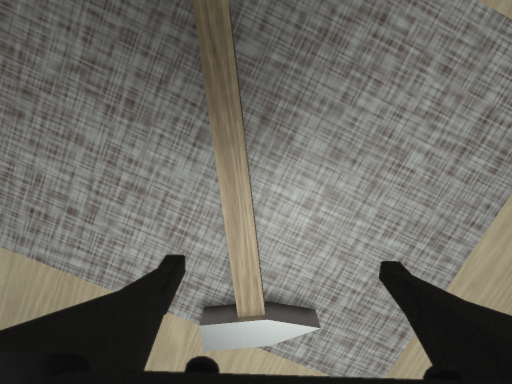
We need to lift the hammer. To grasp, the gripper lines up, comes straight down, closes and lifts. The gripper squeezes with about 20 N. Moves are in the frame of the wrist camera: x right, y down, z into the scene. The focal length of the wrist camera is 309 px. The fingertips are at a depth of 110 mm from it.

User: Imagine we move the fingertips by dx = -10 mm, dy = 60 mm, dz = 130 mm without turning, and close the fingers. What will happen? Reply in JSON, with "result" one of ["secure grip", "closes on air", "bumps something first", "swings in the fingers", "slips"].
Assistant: {"result": "secure grip"}
